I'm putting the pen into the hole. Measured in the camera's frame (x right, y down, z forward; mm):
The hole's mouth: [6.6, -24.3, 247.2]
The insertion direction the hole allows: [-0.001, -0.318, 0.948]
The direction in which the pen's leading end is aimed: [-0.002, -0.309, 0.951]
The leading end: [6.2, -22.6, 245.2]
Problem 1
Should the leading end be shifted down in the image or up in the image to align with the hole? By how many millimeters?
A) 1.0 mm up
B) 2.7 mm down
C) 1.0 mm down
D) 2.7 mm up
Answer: A

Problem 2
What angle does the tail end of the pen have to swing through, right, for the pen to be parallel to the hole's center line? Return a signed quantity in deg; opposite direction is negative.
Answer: 0

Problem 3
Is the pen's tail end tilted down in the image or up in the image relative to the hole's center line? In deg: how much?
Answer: Up, 1°
